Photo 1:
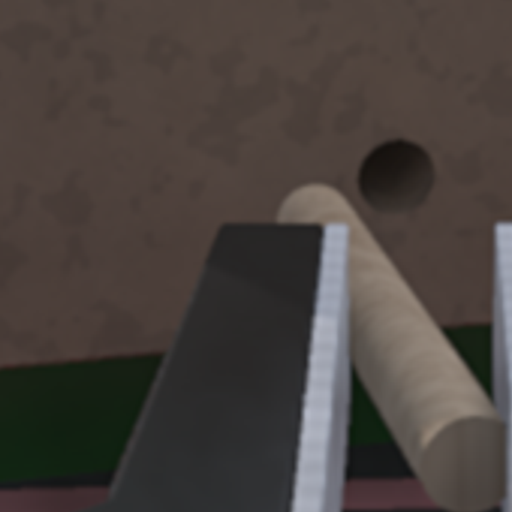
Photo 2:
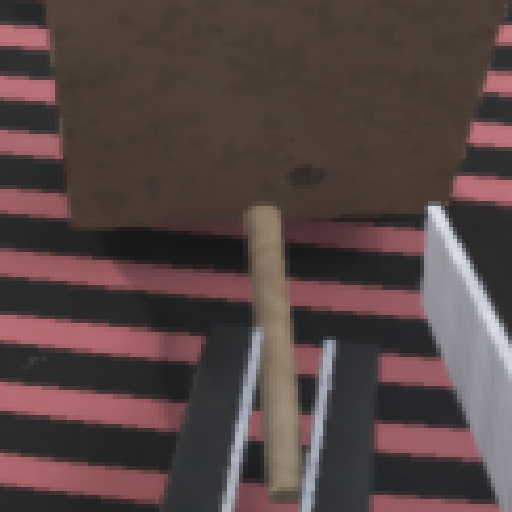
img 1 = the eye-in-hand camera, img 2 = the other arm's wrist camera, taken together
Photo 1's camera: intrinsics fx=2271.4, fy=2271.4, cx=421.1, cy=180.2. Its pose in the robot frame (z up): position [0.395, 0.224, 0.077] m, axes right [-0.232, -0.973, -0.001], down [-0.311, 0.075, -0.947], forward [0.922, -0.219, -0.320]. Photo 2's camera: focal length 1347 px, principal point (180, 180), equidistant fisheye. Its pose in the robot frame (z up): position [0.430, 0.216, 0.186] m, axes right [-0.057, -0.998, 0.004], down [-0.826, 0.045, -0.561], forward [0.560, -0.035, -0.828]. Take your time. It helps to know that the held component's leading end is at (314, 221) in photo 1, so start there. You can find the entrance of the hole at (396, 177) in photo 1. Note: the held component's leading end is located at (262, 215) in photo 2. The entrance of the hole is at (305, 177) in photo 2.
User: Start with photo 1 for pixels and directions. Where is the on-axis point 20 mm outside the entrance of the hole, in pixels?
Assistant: (471, 281)
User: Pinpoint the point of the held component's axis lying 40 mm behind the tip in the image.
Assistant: (456, 442)
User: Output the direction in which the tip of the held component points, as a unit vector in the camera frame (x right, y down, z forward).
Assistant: [-0.21, -0.25, 0.95]
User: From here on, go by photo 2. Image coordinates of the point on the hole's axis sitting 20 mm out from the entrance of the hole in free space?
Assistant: (321, 300)
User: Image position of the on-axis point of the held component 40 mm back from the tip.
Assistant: (285, 474)
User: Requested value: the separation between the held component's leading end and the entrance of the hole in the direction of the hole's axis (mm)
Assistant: 5.6 mm
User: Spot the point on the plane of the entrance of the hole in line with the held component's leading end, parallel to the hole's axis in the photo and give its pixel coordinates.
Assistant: (258, 182)
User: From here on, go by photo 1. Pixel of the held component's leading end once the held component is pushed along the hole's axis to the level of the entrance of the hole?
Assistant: (298, 194)
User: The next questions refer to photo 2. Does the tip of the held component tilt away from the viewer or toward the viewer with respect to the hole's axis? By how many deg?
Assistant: Away, 4.0 degrees
